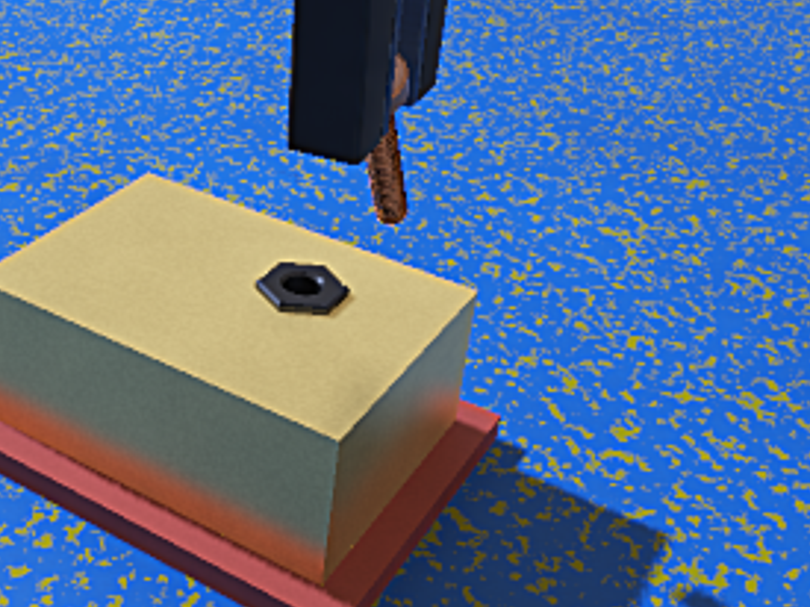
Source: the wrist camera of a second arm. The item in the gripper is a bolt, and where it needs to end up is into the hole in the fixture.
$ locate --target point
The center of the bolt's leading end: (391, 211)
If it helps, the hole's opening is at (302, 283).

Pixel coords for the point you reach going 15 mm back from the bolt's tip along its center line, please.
(382, 157)
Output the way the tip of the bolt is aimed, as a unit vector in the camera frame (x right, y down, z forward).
[0.21, 0.56, 0.80]
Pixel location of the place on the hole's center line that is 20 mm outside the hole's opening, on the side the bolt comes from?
(314, 165)
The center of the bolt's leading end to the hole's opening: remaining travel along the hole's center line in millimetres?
12.8 mm
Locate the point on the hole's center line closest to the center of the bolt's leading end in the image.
(310, 209)
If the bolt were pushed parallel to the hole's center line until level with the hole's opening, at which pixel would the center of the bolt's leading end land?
(381, 285)
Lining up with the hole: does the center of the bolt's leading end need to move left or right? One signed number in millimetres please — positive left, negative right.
11.9
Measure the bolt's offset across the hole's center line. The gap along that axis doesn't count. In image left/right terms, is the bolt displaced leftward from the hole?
No
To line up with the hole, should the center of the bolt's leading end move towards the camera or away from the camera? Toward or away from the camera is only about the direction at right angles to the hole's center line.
towards
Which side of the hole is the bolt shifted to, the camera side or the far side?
The far side, 2.5 mm.
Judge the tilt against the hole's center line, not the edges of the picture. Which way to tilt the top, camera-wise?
Away from the camera.
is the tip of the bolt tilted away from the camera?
yes
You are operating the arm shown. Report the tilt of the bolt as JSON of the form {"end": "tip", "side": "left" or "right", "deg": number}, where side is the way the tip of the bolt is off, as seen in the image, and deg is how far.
{"end": "tip", "side": "right", "deg": 9}
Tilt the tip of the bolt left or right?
Left
